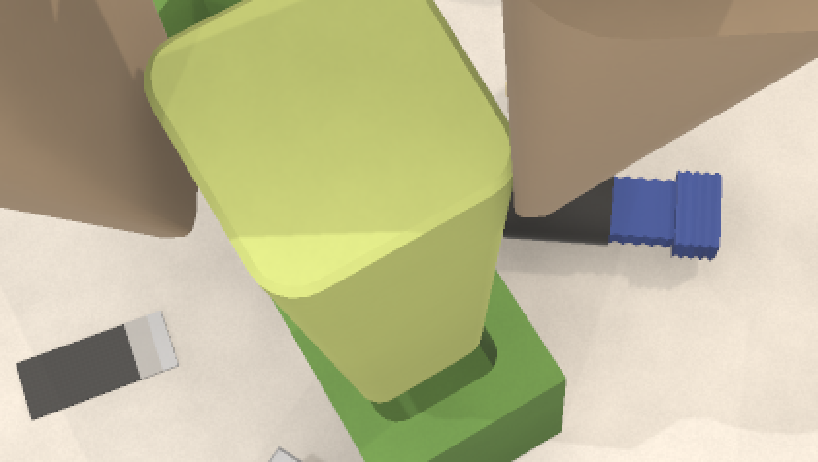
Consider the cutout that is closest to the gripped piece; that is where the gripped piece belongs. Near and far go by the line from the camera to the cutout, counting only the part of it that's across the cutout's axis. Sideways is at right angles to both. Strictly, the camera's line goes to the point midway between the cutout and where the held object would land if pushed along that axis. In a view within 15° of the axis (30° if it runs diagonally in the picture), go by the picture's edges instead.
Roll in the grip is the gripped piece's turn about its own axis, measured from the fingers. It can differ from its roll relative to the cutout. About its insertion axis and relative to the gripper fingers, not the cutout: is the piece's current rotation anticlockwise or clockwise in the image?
anticlockwise
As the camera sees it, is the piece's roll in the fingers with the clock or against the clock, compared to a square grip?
against the clock
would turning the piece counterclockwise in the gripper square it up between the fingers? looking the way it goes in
no
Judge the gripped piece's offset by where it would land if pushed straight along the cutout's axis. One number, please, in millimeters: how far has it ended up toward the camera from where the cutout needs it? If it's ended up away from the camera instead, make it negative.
-1 mm
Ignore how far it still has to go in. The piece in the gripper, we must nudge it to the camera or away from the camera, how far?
To the camera, 1 mm.
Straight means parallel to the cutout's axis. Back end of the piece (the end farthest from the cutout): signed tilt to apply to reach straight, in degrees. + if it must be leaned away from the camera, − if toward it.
11°
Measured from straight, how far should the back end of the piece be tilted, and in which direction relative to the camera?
11°, away from the camera
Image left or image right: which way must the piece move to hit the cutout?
Image right
